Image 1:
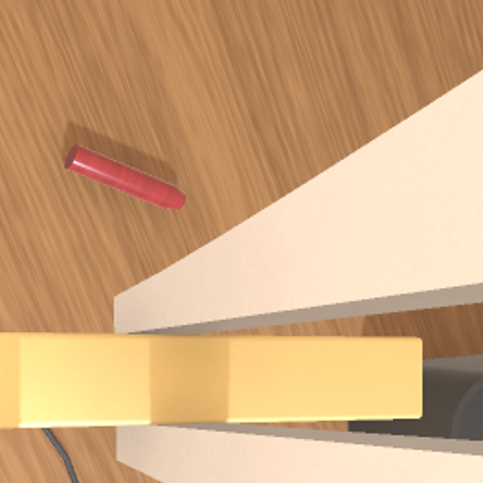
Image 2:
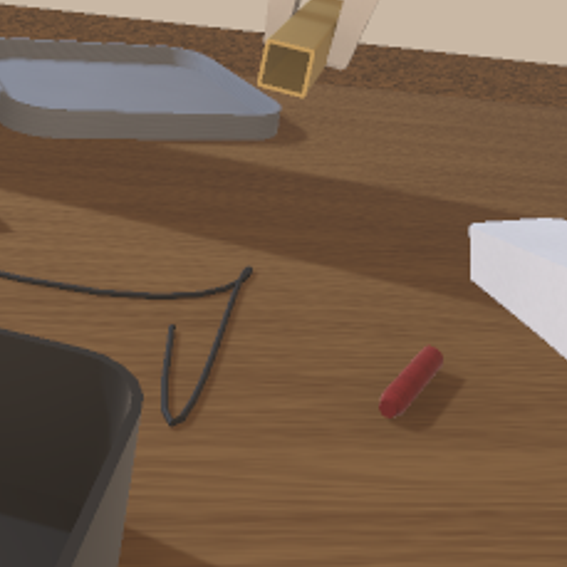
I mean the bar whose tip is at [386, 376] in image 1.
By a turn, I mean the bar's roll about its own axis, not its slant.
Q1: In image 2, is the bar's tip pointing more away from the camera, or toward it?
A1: toward

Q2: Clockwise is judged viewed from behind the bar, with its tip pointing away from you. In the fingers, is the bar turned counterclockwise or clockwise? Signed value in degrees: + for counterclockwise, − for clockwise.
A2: -3

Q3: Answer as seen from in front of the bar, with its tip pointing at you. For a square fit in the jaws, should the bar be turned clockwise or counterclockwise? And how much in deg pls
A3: clockwise, 3°
